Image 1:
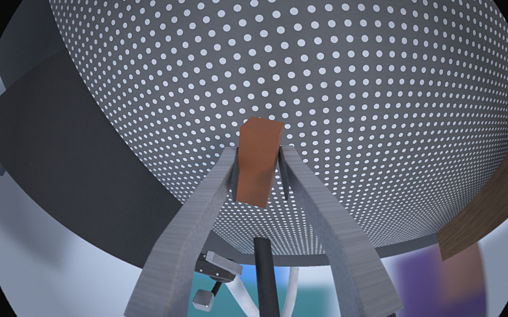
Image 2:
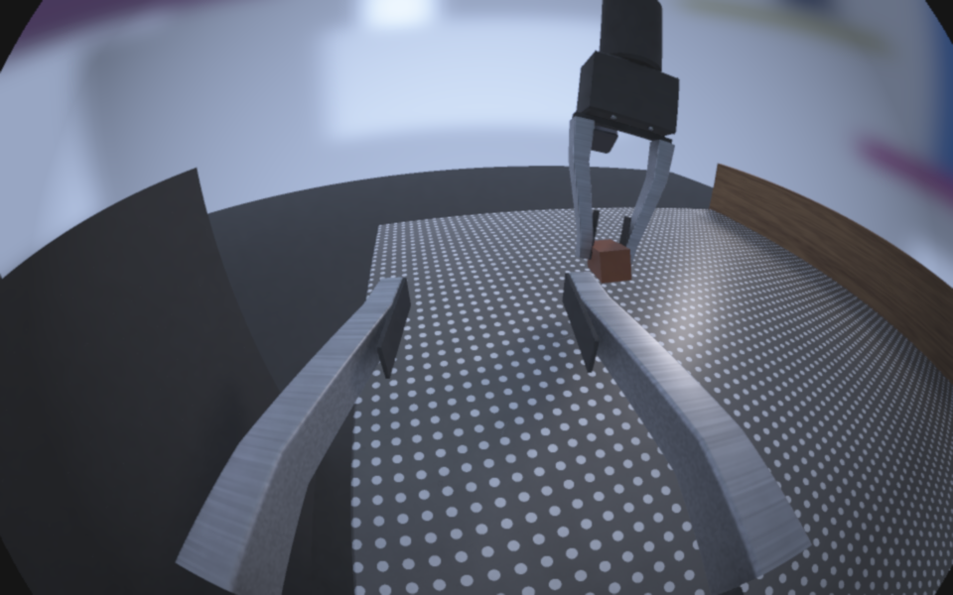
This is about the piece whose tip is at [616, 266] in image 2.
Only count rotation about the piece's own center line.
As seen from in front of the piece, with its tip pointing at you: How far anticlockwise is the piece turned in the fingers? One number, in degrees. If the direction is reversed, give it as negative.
+16.1
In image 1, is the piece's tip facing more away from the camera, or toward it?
away
